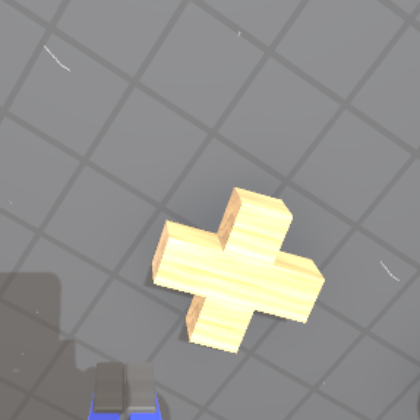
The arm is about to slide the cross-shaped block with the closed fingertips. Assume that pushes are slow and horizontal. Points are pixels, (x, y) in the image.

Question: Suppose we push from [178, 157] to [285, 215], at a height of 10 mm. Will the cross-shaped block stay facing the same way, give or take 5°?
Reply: No.
